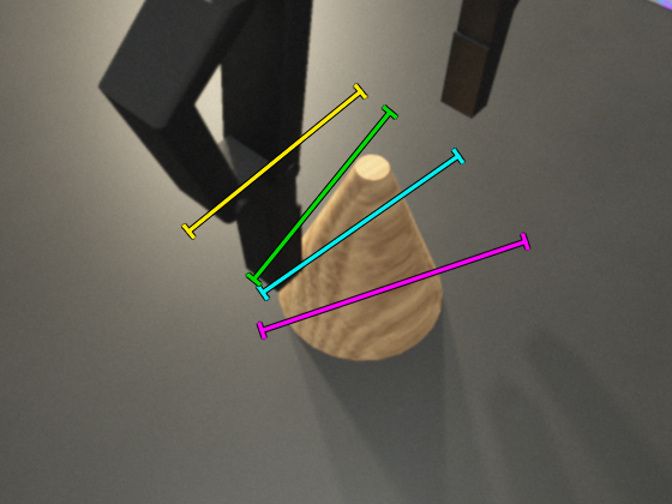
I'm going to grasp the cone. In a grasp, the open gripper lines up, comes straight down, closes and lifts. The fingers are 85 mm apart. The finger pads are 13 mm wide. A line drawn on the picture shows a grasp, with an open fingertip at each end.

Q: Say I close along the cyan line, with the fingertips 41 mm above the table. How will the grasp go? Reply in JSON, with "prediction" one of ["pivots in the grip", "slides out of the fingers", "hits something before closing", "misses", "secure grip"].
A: {"prediction": "secure grip"}
